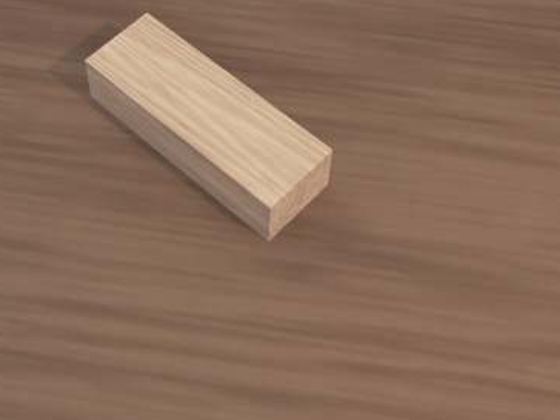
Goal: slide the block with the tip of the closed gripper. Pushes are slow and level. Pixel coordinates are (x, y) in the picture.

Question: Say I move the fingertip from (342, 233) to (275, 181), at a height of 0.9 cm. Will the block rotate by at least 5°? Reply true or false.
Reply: false
